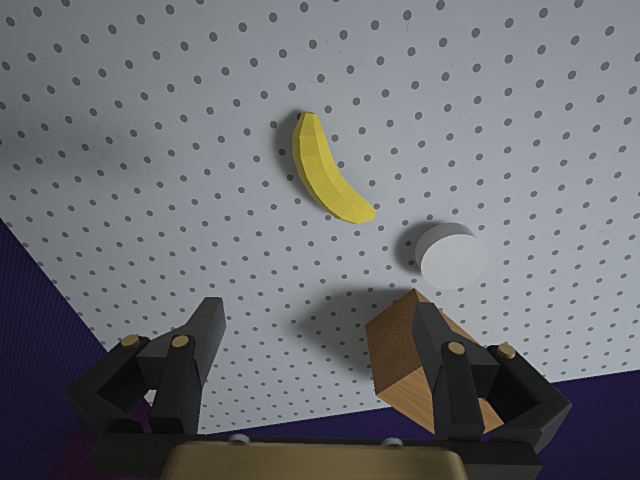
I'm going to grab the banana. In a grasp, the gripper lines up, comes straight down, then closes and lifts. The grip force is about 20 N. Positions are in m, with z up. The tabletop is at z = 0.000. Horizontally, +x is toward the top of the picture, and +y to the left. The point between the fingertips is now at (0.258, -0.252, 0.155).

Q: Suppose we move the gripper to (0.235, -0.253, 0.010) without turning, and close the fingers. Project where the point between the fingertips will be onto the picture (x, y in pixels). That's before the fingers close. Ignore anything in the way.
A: (323, 215)

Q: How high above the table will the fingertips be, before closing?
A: 0.010 m

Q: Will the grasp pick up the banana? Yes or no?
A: No
